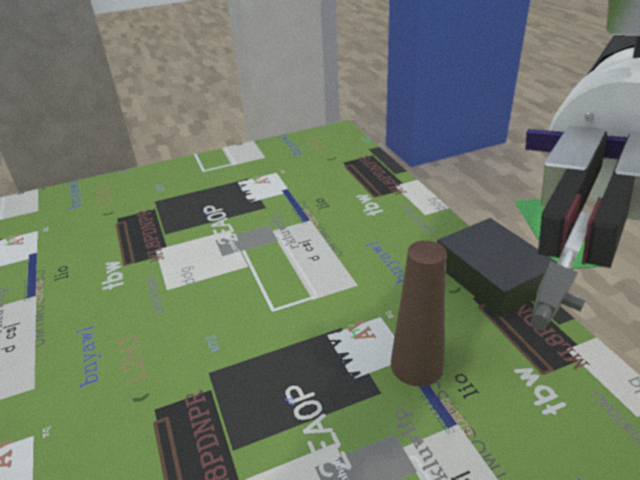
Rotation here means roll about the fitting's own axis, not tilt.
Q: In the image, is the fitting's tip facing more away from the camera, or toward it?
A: Toward
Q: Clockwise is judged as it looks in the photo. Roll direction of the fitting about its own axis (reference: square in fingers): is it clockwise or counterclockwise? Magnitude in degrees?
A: 13° clockwise
